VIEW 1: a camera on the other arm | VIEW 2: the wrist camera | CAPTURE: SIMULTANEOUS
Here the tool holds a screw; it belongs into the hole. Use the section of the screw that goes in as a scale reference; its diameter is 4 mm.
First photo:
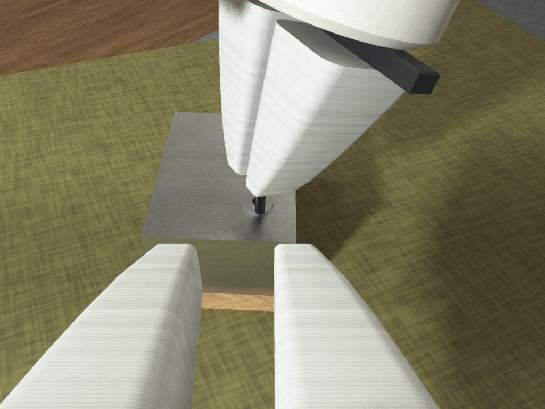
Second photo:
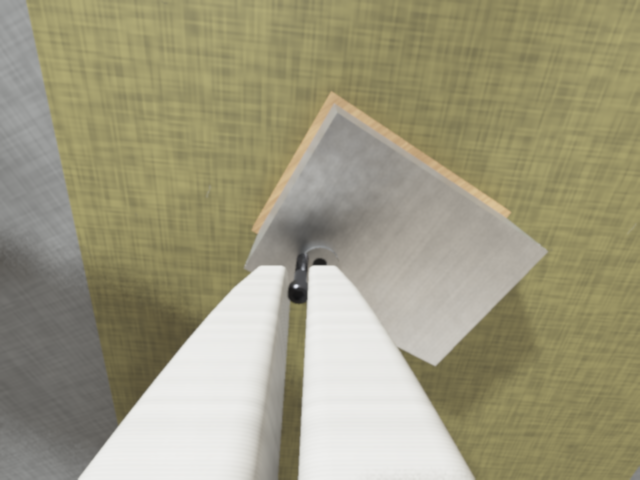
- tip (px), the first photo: [259, 211]
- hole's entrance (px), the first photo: [258, 201]
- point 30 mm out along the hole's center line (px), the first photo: [260, 140]
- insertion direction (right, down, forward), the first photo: [-0.04, 0.72, 0.70]
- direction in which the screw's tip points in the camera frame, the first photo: [-0.04, 0.72, 0.70]
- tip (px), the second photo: [302, 258]
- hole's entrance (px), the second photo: [319, 264]
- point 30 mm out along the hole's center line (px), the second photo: [318, 322]
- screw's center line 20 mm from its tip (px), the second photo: [298, 292]
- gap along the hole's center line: 0.02 cm
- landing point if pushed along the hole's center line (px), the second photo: [302, 258]
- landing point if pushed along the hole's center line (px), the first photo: [259, 211]

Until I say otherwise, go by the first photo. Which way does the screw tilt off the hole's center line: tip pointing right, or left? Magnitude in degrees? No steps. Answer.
0 degrees

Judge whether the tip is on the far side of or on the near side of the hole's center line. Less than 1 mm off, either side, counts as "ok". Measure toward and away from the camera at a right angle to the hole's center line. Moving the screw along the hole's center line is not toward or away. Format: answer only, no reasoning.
near side

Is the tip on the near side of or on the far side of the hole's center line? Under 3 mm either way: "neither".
near side

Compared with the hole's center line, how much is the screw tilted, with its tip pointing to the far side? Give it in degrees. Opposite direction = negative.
0

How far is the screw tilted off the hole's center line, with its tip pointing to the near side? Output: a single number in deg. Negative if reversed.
0

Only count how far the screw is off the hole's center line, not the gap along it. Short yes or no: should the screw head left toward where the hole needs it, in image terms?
Yes

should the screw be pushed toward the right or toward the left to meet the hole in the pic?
toward the left
